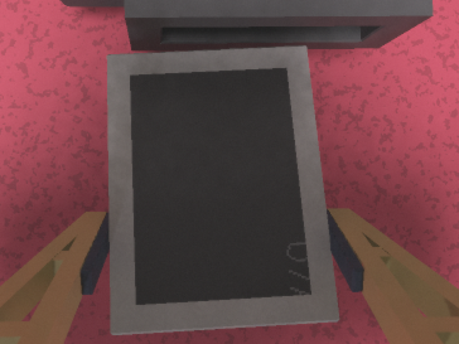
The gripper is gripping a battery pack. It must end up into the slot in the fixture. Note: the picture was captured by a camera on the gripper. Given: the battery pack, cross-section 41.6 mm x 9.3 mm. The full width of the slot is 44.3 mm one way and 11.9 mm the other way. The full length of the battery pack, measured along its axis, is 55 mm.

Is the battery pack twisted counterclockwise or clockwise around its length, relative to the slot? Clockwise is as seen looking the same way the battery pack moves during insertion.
Counterclockwise
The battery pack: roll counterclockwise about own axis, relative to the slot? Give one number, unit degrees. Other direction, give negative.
3
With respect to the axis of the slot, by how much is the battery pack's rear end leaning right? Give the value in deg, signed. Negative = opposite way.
3
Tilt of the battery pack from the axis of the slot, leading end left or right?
Left
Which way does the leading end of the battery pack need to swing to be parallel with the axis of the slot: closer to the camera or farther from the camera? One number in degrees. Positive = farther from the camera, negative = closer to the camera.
-11
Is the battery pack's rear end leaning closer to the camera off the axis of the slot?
Yes
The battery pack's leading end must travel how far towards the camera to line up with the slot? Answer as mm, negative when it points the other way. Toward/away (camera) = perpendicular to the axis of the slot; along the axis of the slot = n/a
3.2
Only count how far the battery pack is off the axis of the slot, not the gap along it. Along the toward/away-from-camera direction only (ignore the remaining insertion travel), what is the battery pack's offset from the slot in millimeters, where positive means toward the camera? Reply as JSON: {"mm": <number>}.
{"mm": -3.2}
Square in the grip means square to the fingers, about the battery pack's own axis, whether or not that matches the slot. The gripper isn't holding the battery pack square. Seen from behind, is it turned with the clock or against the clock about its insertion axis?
It's turned with the clock.
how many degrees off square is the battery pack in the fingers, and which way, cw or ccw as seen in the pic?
2° cw
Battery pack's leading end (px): [206, 58]
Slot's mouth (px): [268, 35]
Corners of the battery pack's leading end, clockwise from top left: [106, 53], [306, 44], [297, 62], [112, 71]
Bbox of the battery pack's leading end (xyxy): [106, 44, 306, 71]
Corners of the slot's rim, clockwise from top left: [162, 27], [383, 26], [360, 41], [161, 43]
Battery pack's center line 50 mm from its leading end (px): [222, 298]
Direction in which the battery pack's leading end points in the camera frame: [-0.06, -0.96, 0.26]
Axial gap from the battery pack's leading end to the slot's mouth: 3.6 mm
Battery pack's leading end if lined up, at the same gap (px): [268, 52]
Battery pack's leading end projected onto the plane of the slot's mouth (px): [205, 42]
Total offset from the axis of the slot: 13.6 mm
